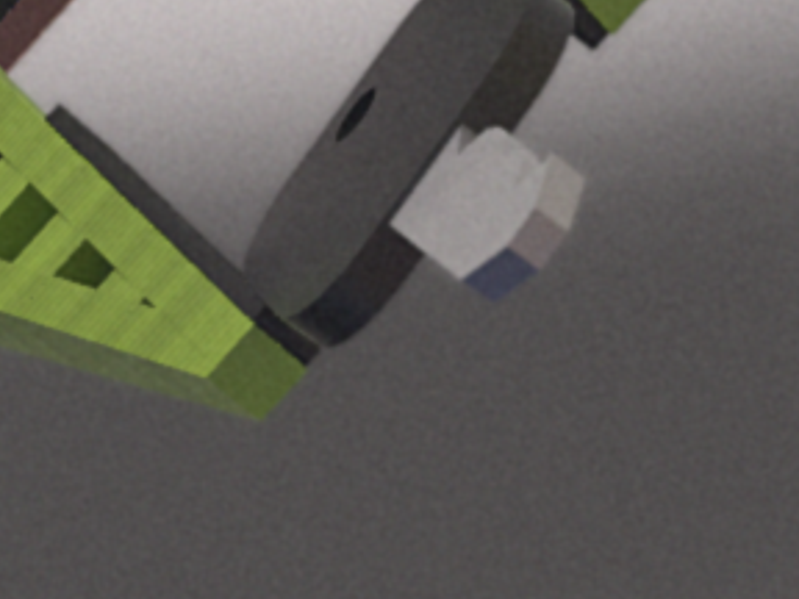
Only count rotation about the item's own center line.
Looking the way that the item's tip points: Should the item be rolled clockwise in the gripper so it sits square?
No

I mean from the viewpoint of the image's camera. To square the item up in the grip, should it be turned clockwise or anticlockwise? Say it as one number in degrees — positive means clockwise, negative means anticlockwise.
+7

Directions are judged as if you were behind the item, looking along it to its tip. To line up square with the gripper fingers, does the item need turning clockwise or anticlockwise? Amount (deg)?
Anticlockwise, 7°

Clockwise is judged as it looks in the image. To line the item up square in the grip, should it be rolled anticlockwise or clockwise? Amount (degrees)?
Clockwise, 7°
